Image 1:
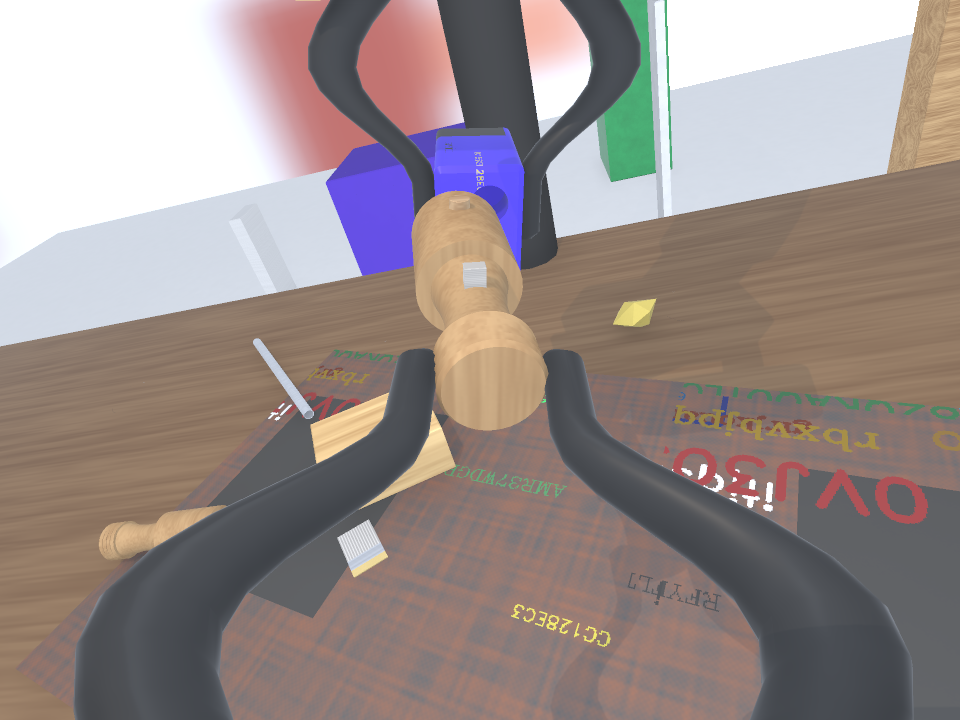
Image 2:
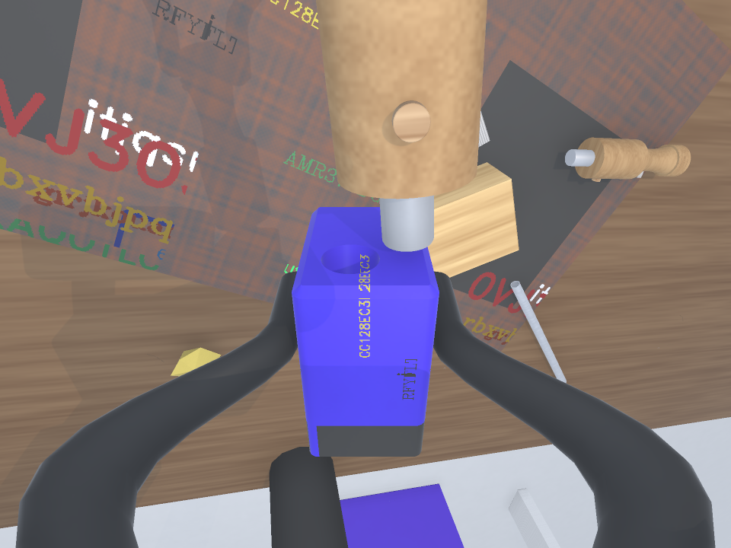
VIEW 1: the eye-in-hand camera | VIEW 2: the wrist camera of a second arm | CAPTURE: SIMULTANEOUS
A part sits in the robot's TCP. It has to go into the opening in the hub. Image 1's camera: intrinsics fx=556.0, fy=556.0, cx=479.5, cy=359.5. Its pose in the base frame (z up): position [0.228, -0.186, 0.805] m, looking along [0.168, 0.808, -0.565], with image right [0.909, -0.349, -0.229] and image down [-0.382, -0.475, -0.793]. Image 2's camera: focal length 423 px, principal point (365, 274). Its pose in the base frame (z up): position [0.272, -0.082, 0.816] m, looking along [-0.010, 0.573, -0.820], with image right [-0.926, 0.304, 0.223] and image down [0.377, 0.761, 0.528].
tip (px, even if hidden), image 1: (452, 216)
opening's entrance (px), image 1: (489, 204)
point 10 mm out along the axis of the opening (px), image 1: (491, 217)
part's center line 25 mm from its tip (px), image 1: (461, 254)
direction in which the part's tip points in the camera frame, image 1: [-0.13, -0.58, 0.81]
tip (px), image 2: (407, 239)
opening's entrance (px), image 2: (350, 258)
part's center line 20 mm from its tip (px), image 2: (404, 127)
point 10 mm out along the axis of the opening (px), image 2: (349, 207)
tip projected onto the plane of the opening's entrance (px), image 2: (407, 252)
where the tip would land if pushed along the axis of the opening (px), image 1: (452, 213)
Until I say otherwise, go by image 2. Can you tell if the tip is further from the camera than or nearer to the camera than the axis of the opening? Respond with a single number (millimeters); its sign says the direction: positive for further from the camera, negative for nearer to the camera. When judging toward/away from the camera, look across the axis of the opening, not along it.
2.7
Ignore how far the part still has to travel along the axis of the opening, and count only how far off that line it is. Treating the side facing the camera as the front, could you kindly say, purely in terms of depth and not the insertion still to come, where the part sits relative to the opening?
Behind it
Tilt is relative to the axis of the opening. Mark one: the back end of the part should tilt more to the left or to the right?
right
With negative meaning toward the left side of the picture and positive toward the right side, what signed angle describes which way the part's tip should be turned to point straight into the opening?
-5°
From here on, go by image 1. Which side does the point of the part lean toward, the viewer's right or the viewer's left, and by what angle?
The viewer's left, 5°
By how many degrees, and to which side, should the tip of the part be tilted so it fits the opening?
5° to the right
